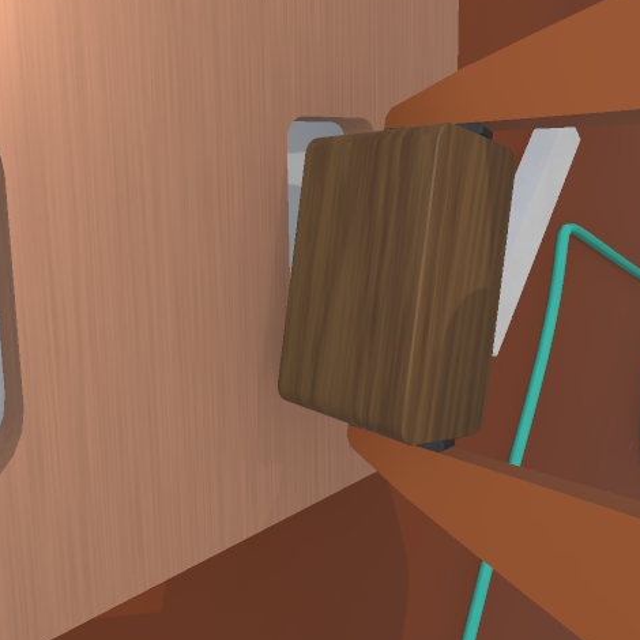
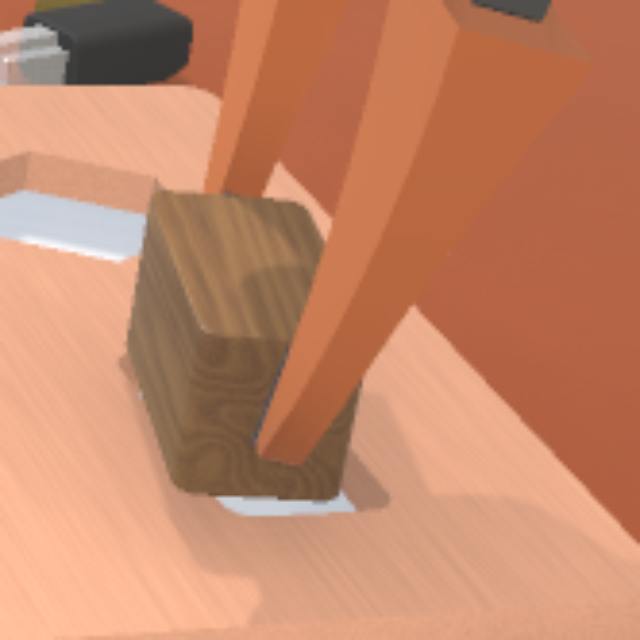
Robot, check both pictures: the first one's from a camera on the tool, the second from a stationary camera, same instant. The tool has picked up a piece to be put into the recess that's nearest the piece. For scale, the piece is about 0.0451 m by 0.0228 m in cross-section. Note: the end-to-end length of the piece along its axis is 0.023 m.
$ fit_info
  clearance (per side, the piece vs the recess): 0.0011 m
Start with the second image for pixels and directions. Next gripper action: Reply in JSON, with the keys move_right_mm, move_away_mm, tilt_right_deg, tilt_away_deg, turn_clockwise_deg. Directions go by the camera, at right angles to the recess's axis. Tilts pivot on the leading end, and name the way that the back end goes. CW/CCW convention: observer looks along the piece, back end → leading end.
{"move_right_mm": 3.2, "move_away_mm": 6.5, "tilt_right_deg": 0, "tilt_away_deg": 0, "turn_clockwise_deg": -12}
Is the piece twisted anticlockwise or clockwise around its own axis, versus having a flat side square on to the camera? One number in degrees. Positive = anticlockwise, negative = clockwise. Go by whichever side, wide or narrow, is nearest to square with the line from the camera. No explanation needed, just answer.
+15.3
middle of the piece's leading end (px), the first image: [333, 273]
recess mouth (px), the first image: [335, 244]
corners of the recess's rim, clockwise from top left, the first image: [286, 115], [375, 118], [375, 352], [292, 380]
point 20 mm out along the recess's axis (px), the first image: [437, 251]
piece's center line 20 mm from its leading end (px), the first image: [442, 286]
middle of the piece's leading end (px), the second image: [228, 417]
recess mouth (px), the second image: [250, 428]
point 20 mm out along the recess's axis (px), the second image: [274, 298]
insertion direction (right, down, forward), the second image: [-0.15, 0.87, 0.47]
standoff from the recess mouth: 4.2 mm
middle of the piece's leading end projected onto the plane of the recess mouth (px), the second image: [223, 445]
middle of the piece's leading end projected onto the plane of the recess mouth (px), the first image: [314, 271]
